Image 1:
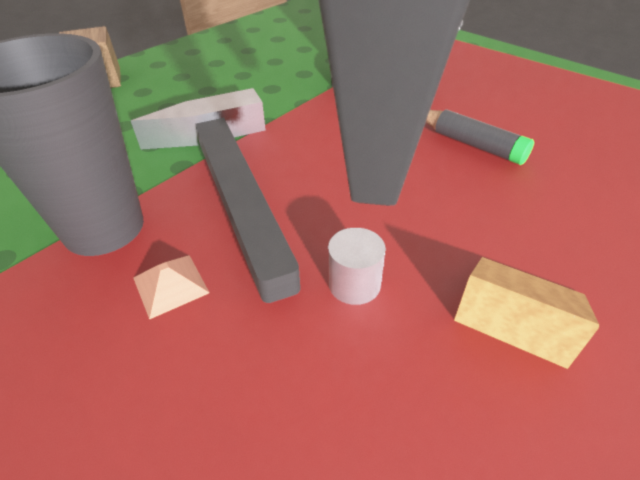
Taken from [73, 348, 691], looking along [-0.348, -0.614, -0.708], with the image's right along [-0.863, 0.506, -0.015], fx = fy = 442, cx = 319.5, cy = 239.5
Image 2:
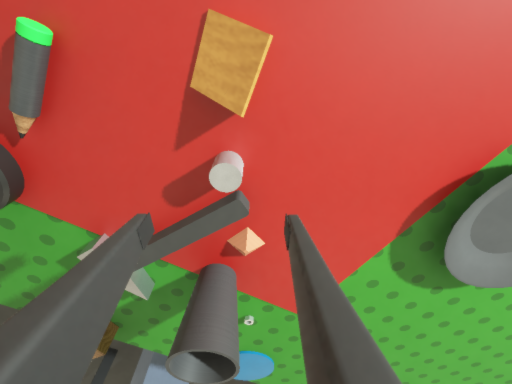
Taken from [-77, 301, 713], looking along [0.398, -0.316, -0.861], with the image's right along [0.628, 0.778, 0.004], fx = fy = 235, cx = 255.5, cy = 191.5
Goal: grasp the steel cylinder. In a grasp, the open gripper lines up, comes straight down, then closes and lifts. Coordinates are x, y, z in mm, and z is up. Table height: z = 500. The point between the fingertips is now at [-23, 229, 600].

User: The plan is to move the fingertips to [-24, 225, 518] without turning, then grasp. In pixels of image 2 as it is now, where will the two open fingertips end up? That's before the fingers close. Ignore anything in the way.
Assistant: [183, 167] and [270, 168]

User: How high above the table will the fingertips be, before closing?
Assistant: 18 mm

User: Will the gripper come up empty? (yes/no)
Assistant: no

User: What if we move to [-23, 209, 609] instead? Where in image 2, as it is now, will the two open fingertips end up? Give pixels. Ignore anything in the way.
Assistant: [126, 247] and [259, 248]

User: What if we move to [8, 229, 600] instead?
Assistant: [191, 251] and [312, 252]

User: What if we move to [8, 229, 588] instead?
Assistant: [194, 238] and [308, 239]

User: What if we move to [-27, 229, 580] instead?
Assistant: [159, 198] and [277, 199]

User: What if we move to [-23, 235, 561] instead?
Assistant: [178, 184] and [286, 185]

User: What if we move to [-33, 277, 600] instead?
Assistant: [196, 163] and [348, 165]

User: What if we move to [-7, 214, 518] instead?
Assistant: [188, 186] and [272, 186]
